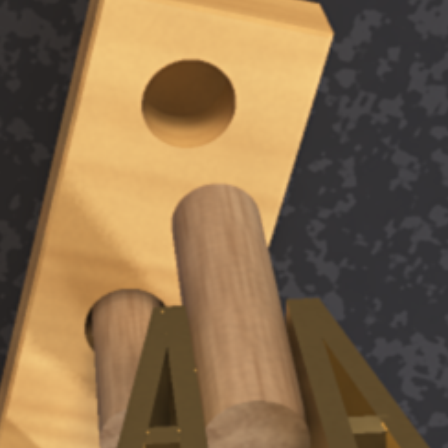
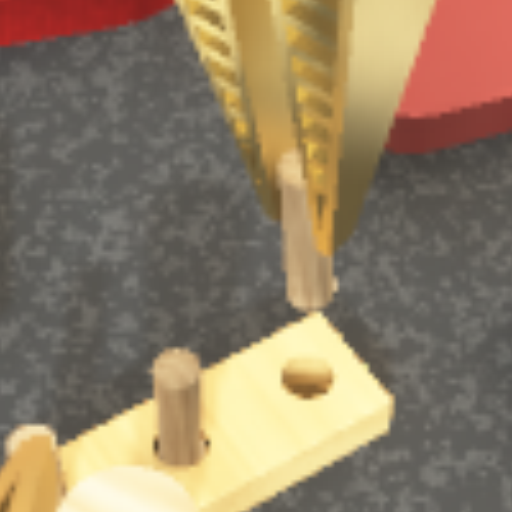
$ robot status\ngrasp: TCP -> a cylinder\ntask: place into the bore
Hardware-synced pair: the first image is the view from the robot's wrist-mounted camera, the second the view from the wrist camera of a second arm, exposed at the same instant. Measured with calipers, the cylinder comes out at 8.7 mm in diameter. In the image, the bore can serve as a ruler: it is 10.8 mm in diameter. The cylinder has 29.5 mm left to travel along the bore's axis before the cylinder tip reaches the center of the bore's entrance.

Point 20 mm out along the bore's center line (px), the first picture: [204, 173]
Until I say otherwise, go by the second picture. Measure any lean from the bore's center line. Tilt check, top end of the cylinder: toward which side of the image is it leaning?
Left
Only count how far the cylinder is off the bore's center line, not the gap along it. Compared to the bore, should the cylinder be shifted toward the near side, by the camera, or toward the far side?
Toward the far side, 1.1 mm.
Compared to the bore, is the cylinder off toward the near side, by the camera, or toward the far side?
Toward the near side, 1.1 mm.
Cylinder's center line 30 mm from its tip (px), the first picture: [247, 401]
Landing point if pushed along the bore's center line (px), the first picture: [191, 113]
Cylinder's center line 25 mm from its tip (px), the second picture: [307, 207]
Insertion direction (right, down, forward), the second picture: [0.00, 0.54, 0.84]
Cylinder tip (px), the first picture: [215, 222]
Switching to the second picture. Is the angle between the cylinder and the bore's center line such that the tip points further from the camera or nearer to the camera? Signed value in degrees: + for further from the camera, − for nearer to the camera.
4
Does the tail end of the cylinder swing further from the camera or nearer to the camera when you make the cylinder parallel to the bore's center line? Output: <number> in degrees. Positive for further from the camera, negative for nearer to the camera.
4
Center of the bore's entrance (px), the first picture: [188, 104]
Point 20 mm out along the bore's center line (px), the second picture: [311, 316]
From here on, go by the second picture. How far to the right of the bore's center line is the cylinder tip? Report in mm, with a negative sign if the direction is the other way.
-0.5
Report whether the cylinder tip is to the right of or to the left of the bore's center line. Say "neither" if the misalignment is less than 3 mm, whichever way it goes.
neither
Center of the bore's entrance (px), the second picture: [307, 376]
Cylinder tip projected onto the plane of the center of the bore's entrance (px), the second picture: [304, 381]
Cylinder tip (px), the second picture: [310, 290]
